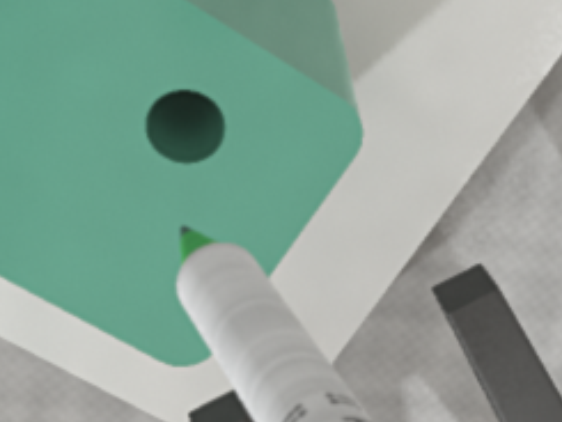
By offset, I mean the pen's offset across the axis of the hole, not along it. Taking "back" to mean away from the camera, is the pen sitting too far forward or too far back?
too far forward

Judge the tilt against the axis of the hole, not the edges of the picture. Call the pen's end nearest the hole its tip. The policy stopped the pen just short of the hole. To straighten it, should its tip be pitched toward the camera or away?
Its tip should be pitched toward the camera.

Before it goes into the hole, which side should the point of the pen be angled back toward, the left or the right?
It should be angled back toward the right.
